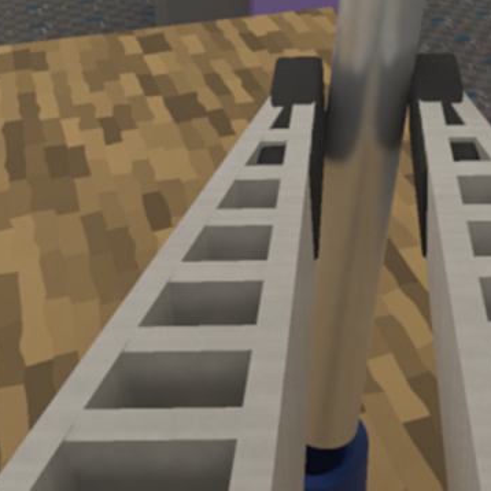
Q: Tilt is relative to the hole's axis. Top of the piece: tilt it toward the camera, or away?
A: Toward
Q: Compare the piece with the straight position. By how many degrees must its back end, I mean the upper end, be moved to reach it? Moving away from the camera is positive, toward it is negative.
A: -4°
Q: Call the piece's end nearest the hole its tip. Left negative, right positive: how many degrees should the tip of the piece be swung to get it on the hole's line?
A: 5°
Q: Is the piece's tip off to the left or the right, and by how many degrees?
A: The left, 5°
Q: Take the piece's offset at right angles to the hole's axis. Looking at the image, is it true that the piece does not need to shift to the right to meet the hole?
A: Yes
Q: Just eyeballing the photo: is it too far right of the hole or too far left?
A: It's too far right.
